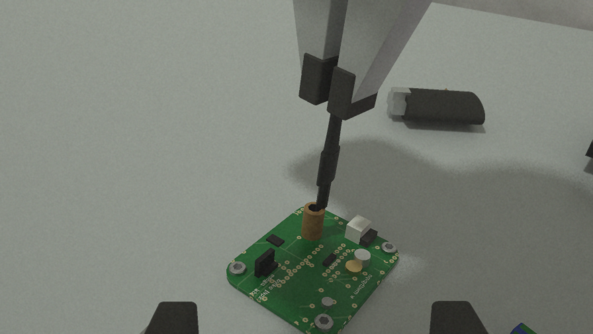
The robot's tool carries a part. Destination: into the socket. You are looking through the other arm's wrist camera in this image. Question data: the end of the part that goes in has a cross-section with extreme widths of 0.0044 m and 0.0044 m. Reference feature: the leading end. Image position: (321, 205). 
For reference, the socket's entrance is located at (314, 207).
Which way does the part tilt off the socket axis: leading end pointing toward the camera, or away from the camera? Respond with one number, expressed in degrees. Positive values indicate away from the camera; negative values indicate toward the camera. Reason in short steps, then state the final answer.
If it were straight, the part would be seen about 53° from end-on
It's seen about 52° from end-on
Its upper end leans 53 - 52 = 1° toward the camera, so its leading end points away from the camera
=> 1
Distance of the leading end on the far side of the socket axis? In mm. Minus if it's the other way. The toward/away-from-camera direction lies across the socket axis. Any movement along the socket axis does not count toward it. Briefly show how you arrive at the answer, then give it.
Leading end at (321, 205), socket at (314, 207)
Gap along the axis ≈ 0.2 mm
Pushed straight in, it lands at (321, 206)
Its miss has a component of 2.5 px away from the camera
Scale that way ≈ 1.48 px/mm
Offset = 2.5 / 1.48 = 1.7 mm
=> 1.7
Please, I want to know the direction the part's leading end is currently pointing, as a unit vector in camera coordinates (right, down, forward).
[-0.10, 0.83, 0.55]
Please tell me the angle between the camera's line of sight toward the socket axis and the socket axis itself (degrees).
53
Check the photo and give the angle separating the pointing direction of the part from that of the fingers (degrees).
1
